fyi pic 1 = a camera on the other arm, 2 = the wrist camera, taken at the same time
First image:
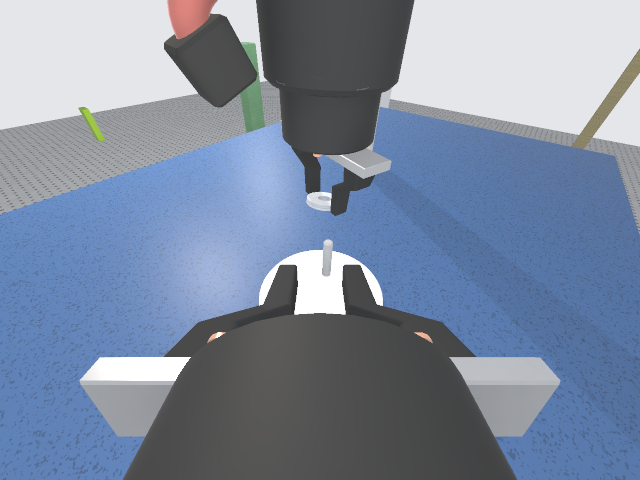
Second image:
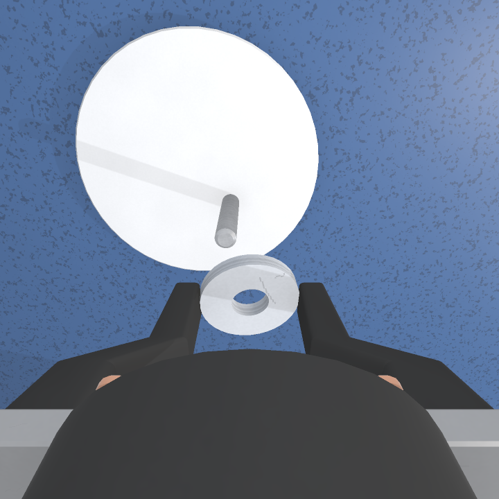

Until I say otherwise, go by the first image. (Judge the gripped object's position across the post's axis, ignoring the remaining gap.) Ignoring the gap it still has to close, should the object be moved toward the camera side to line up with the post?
Yes

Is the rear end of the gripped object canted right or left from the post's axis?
right

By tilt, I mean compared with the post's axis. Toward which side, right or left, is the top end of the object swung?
right

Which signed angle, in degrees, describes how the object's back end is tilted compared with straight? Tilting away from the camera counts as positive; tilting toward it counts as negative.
+11°

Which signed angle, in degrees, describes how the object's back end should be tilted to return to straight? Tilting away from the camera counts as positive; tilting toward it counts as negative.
-11°
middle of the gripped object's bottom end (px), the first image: (323,203)
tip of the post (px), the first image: (328,241)
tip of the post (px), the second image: (225,239)
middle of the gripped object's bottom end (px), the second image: (248,291)
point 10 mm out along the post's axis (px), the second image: (223,252)
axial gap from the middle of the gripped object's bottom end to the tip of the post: 33.0 mm
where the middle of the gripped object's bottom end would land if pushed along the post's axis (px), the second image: (248,240)
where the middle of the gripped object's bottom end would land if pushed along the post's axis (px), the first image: (322,236)
